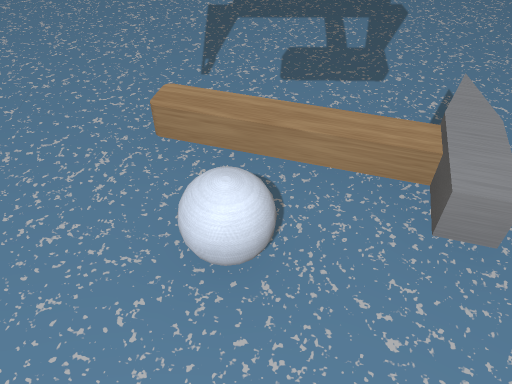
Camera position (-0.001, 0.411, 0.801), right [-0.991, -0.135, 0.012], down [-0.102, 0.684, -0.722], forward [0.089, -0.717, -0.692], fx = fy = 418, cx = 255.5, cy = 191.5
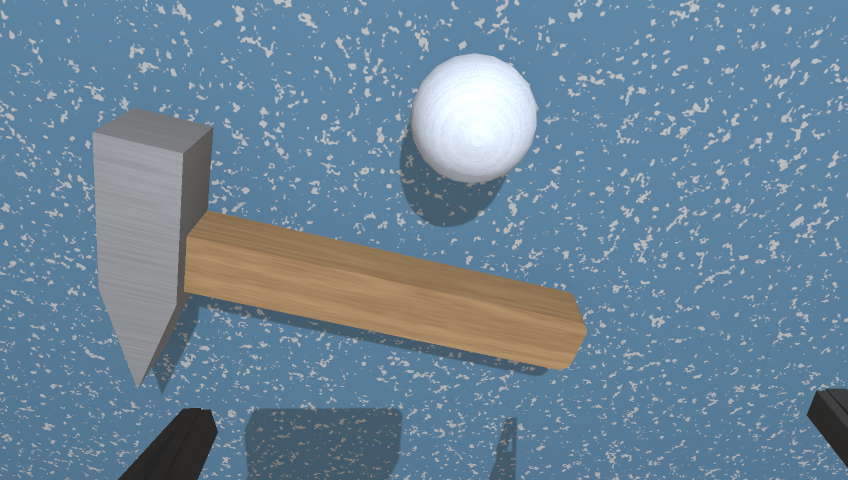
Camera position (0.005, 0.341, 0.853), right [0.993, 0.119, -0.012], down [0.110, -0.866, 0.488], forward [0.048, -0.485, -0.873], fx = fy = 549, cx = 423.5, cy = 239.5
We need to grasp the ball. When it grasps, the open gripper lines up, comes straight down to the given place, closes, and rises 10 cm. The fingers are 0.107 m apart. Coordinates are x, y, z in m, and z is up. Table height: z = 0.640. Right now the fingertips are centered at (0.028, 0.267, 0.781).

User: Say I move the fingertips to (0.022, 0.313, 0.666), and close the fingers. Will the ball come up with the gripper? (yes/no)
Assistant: no

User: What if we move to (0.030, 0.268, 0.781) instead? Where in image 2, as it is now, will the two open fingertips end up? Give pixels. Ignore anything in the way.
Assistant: (225, 418) and (821, 400)

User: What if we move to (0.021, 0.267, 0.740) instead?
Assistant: (242, 288) and (677, 271)

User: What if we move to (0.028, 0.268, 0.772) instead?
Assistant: (230, 383) and (782, 365)
